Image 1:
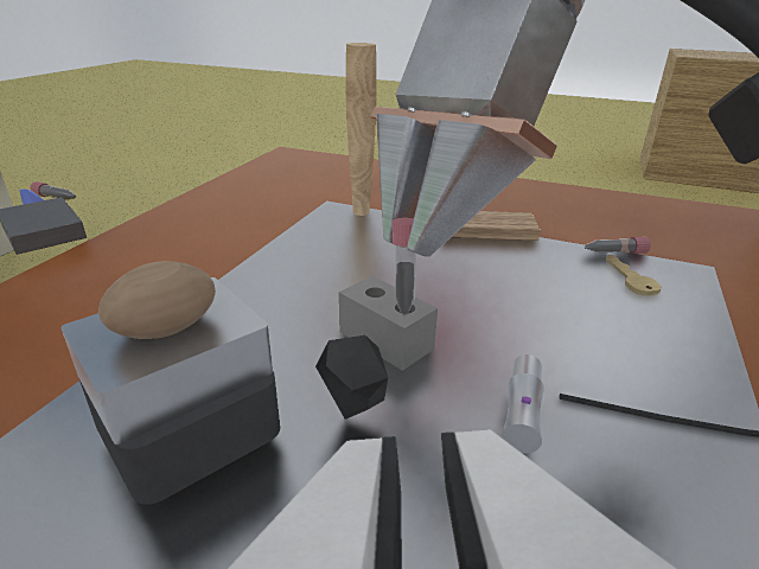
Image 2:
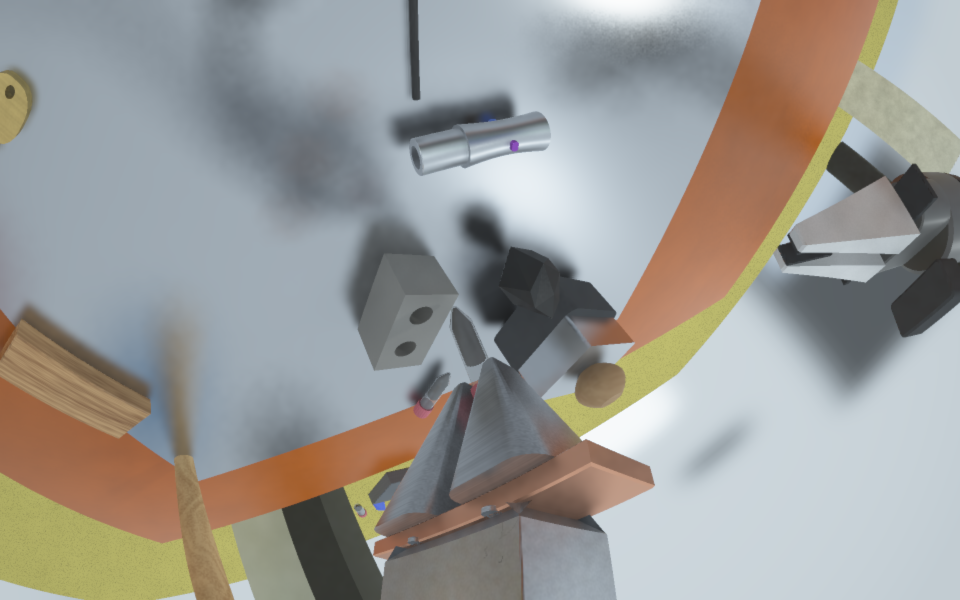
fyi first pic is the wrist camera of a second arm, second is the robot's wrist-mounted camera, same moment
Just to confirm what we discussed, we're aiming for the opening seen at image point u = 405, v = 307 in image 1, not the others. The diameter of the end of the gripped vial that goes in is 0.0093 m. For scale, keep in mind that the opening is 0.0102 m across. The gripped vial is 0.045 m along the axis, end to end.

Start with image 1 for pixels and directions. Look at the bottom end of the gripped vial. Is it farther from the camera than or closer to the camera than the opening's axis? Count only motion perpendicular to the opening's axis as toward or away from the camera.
Closer

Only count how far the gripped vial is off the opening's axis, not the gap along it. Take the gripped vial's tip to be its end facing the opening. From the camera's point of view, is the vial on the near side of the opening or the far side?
The near side.

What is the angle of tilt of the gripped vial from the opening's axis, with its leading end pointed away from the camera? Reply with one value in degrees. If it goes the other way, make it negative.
-8

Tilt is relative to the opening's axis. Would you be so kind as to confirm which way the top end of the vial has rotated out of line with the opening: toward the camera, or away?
Away

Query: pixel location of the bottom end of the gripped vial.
(404, 315)

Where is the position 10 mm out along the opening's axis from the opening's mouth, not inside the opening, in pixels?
(405, 290)

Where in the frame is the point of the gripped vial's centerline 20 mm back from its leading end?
(405, 275)

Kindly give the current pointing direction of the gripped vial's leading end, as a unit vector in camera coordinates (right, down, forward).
[0.00, 0.92, 0.38]

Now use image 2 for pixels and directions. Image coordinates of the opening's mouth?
(421, 315)

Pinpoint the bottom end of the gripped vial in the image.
(454, 307)

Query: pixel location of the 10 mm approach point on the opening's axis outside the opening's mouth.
(431, 334)

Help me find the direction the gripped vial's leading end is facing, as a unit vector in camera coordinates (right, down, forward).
[-0.36, -0.78, 0.51]

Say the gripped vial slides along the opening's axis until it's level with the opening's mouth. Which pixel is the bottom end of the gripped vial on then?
(449, 300)

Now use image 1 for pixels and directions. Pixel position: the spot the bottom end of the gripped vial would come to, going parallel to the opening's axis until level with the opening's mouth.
(404, 322)

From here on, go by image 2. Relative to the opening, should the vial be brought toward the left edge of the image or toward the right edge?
It should be brought toward the left edge.

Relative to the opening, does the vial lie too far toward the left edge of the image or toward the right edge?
It lies too far toward the right edge.
